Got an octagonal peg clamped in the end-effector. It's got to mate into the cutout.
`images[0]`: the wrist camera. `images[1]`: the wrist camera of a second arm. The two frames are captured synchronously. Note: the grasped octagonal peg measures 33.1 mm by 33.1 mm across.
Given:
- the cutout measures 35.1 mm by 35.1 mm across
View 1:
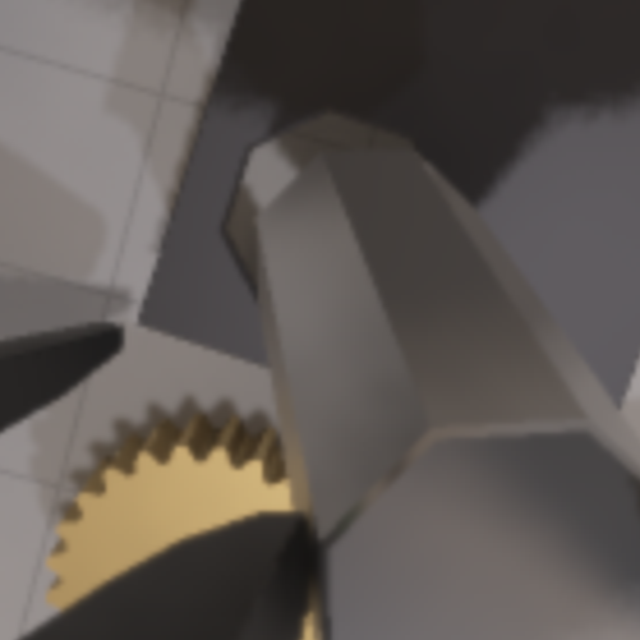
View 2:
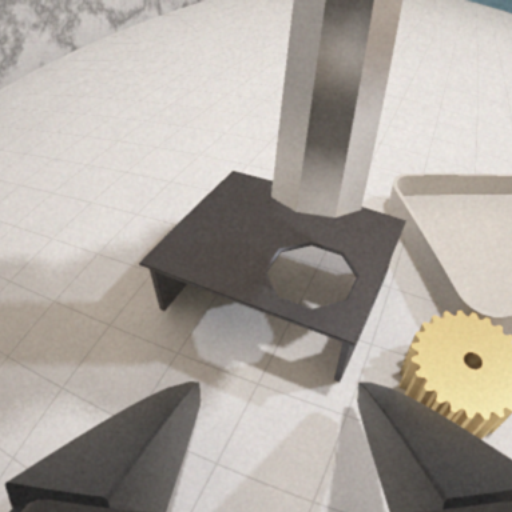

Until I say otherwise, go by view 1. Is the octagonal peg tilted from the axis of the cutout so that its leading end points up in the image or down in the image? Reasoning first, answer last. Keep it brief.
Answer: Leading end at (367, 256)
50 mm back along its center line: (409, 358)
If it were straight, that would be at (338, 336)
The difference has a component of 23.2 px down in the image
At about 7.81 px/mm, that's 23.2 / 7.81 = 3.0 mm
Its tail end leans asin(3.0 / 50) = 3° that way, so its leading end points up in the image
Final answer: Up
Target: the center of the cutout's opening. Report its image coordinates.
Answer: (336, 224)
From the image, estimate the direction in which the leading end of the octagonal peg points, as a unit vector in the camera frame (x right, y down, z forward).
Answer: [-0.18, -0.23, 0.96]
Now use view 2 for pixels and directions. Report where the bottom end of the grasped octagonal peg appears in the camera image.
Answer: (316, 196)
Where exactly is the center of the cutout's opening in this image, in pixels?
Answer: (311, 272)
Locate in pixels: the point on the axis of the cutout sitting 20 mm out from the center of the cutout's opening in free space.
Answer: (316, 235)
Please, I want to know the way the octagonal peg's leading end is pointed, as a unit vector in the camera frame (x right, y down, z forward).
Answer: [-0.11, 0.76, 0.64]
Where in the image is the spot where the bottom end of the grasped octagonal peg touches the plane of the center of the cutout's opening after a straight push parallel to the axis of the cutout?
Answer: (310, 260)
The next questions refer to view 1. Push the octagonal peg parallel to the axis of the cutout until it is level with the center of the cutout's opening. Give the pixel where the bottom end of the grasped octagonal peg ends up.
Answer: (381, 217)
